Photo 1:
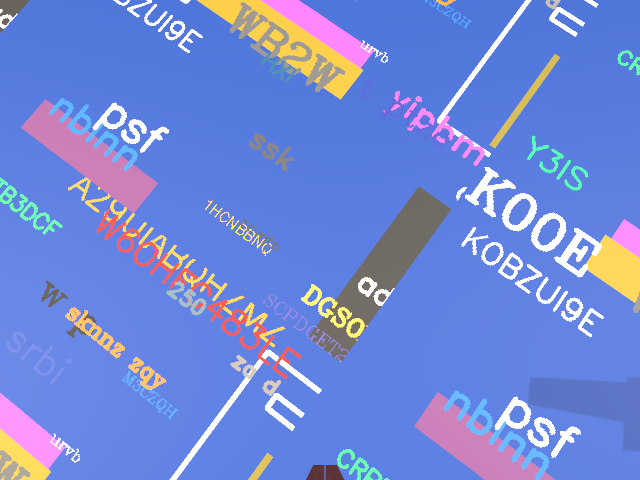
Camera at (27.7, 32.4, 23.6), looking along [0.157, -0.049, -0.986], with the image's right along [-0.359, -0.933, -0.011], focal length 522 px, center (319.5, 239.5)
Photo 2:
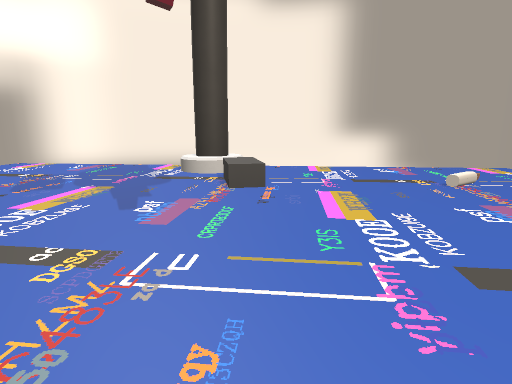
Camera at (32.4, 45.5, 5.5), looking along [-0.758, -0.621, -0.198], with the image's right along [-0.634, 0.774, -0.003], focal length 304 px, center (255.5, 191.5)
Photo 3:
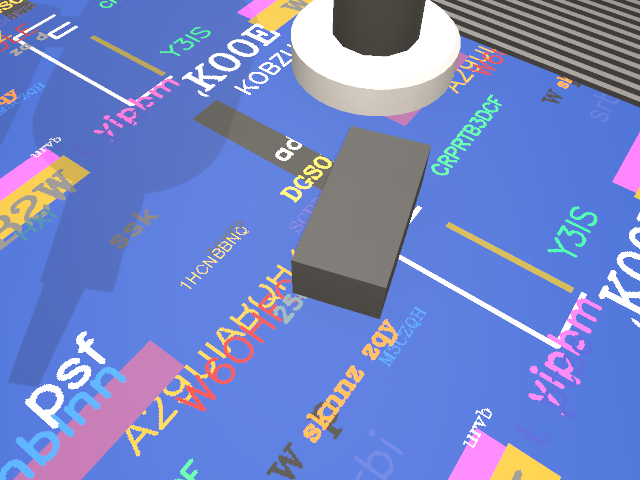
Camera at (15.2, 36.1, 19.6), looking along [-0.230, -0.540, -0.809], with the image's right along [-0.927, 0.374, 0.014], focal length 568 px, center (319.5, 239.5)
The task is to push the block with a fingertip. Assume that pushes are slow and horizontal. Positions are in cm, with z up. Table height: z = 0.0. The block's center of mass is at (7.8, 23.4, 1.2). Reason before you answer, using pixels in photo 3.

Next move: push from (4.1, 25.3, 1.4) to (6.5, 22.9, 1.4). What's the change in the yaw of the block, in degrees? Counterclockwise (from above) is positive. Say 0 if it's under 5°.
Center of mass: (364, 216)
Path: (466, 221) to (388, 196)
Looking along the push, its line passes 1.2 cm right of the center of mass.
Pushing on the right turns it counterclockwise.
Answer: 19
